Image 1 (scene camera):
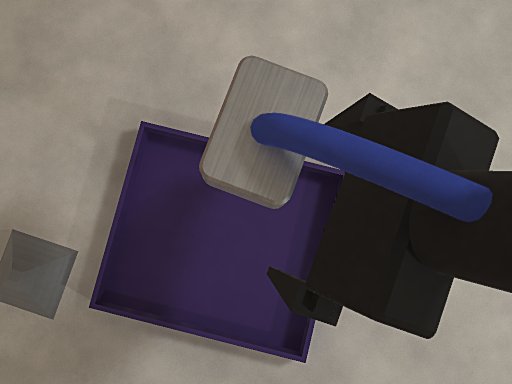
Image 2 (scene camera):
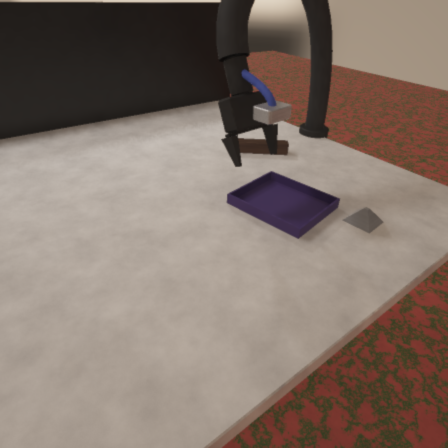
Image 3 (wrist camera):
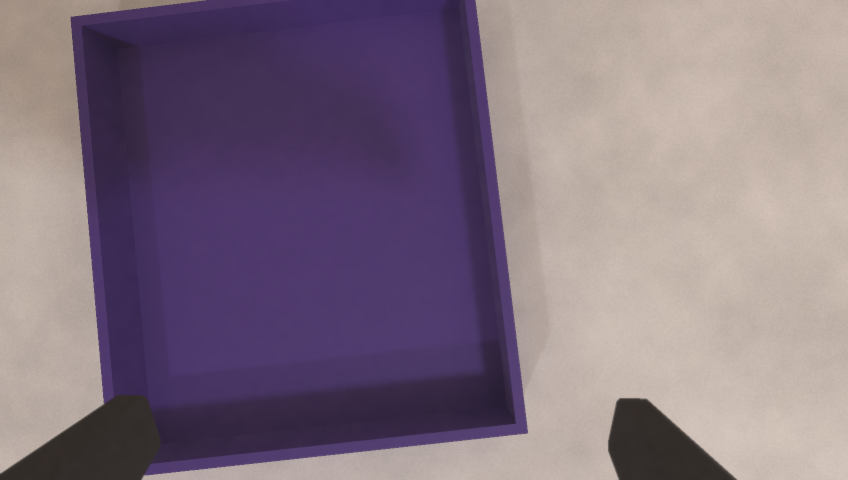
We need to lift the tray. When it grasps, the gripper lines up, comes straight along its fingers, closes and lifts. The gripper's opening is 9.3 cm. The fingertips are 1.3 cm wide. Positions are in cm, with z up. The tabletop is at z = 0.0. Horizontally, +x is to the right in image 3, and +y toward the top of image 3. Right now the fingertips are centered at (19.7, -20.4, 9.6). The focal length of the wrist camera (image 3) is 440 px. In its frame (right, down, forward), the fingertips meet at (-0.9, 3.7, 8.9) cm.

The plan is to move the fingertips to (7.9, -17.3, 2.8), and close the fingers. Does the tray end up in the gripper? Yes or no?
No

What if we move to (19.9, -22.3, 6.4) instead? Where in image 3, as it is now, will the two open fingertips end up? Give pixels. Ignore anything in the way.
(232, 446) and (570, 448)

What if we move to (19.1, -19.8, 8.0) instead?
(173, 367) and (559, 369)

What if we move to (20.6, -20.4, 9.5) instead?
(201, 416) and (654, 420)

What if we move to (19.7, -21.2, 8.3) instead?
(188, 434) and (589, 437)
